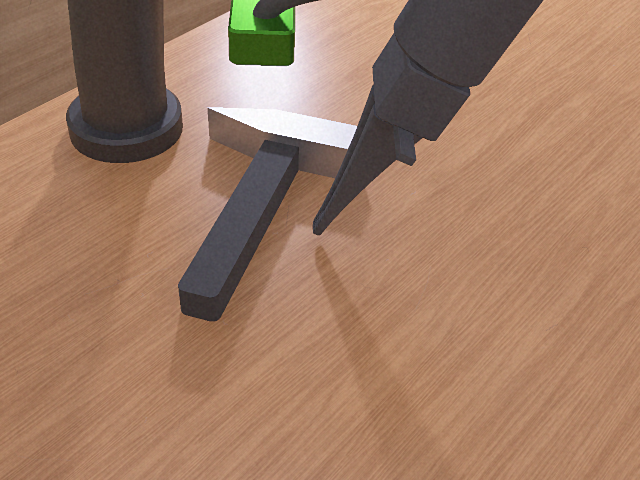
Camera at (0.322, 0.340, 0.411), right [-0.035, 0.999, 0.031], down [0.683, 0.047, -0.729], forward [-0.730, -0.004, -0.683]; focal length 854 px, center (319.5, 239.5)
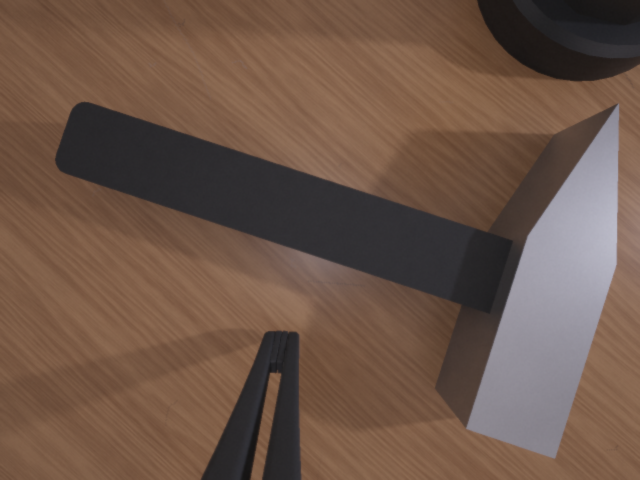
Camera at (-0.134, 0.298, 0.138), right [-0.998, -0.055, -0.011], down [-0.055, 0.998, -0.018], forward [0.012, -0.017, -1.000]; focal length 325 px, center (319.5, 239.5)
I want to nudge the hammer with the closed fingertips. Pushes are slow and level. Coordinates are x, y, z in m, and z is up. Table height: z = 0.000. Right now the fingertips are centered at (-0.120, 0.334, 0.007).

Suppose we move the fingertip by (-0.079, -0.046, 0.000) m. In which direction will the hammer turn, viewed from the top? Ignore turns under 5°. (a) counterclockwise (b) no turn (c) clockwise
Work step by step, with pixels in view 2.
The push goes from (282, 335) to (486, 230).
In view 2, it goes mostly right.
The center of mass is at (504, 290). Projected to the push's height, it's at (494, 287).
The push's line passes above the center of mass.
Pushing right, above the center of mass, turns it clockwise.
Answer: c
